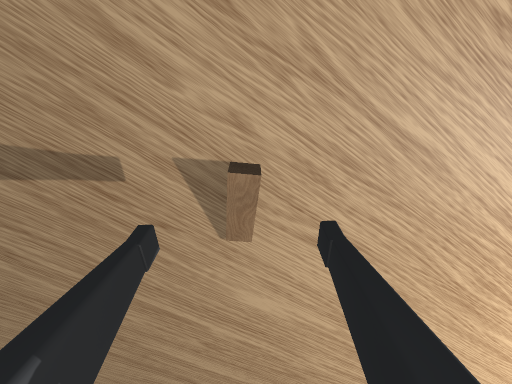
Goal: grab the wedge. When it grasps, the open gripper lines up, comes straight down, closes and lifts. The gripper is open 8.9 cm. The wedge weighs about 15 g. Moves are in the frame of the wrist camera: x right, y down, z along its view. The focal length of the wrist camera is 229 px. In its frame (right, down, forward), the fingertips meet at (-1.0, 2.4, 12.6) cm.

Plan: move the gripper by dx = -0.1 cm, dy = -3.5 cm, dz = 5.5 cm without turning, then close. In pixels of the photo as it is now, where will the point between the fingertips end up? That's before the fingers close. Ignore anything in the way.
(241, 178)

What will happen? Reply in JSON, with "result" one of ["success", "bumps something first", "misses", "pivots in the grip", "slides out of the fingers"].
{"result": "success"}
